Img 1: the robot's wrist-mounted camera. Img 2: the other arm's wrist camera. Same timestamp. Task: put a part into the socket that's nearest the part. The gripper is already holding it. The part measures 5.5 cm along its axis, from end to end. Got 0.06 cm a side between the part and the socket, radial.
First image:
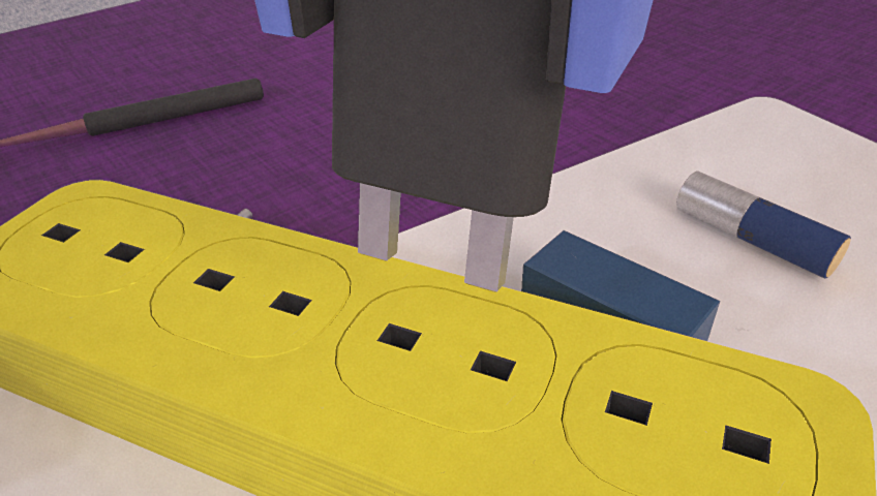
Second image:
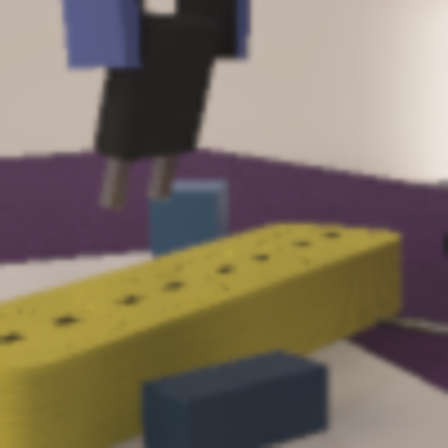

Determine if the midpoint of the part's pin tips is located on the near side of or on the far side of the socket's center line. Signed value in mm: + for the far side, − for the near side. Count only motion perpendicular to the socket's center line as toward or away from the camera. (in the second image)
3.7
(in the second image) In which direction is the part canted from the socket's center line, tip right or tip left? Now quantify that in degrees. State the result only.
left, 12 degrees
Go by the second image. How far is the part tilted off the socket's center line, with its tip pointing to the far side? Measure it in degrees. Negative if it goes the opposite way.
9
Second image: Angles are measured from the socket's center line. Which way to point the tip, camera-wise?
Toward the camera.
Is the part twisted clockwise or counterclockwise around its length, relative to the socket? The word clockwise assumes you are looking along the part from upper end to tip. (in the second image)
clockwise
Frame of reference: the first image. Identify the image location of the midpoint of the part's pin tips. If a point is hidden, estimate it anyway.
(429, 269)
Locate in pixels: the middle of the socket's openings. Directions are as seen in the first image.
(445, 351)
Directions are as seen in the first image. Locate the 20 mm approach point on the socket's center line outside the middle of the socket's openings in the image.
(443, 281)
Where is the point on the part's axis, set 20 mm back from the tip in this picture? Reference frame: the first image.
(437, 166)
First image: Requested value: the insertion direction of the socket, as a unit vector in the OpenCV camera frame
[0.02, 0.78, 0.63]
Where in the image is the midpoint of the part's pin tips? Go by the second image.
(136, 201)
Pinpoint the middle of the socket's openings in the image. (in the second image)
(152, 292)
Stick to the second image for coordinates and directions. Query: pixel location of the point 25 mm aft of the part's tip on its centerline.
(151, 121)
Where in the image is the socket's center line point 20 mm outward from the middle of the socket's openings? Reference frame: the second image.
(150, 227)
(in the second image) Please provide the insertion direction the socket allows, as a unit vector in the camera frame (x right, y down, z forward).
[0.03, 0.98, 0.20]
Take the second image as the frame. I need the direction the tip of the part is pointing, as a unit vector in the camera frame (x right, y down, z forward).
[-0.18, 0.92, 0.35]
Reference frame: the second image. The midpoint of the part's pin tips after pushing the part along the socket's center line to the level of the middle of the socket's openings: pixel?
(138, 290)
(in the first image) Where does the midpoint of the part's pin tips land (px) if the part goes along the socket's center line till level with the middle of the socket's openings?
(433, 368)
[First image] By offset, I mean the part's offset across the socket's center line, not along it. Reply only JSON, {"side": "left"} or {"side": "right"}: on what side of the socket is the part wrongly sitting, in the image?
{"side": "left"}
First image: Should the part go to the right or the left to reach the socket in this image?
The right
